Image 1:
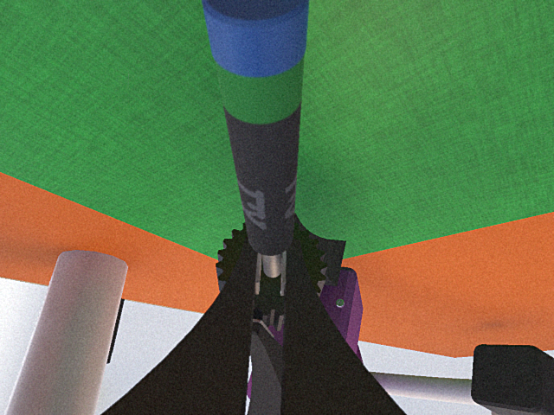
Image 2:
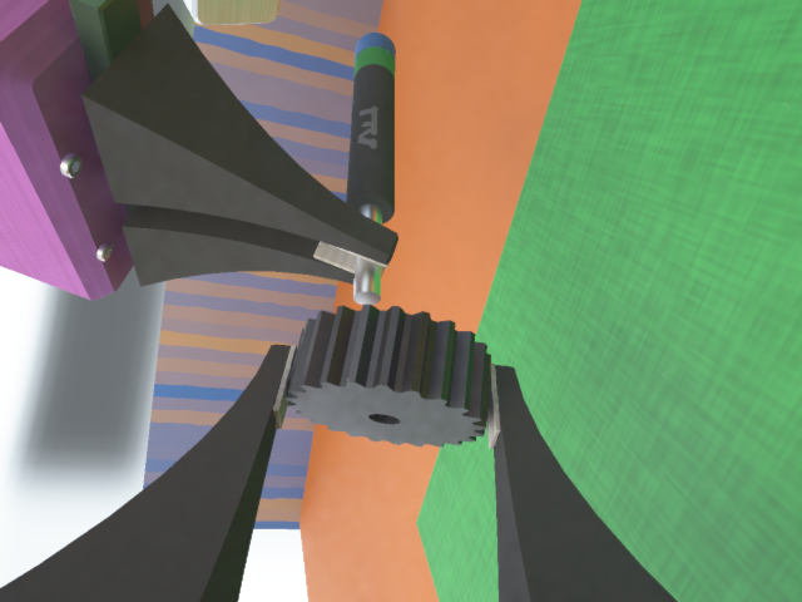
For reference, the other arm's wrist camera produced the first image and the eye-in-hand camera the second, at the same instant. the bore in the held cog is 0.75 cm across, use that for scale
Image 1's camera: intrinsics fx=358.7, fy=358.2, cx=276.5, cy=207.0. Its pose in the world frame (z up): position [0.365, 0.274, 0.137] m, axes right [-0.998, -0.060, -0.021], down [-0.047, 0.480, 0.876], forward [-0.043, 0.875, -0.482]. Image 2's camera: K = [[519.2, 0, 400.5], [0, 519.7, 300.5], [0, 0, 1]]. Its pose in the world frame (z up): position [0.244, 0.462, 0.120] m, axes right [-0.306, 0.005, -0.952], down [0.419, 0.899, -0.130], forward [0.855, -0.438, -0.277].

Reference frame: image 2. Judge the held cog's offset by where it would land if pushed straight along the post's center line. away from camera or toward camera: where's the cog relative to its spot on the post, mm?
away from camera, 2.9 mm

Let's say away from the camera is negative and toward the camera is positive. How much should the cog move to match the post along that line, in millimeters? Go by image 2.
+2.9 mm

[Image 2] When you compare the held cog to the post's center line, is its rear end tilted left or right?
left

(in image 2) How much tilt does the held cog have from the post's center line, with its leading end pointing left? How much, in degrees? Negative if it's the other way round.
-8

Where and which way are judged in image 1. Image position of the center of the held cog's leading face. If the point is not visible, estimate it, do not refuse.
(272, 261)

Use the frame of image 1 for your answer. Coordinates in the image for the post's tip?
(272, 268)

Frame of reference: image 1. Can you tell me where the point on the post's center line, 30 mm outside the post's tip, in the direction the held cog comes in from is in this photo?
(274, 292)

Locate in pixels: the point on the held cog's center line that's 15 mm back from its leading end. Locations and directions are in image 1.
(270, 278)

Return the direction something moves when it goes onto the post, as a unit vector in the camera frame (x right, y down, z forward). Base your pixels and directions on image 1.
[-0.01, -0.50, -0.86]

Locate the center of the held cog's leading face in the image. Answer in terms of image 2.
(395, 350)

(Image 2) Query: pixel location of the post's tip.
(367, 298)

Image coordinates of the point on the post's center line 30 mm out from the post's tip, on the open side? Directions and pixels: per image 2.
(363, 412)

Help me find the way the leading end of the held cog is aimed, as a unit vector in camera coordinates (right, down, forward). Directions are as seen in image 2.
[0.14, -0.87, 0.48]

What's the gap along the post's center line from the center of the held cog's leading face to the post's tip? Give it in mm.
13.1 mm

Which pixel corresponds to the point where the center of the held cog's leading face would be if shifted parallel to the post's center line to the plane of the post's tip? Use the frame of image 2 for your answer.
(395, 304)

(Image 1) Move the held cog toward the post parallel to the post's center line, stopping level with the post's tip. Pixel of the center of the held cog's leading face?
(271, 249)
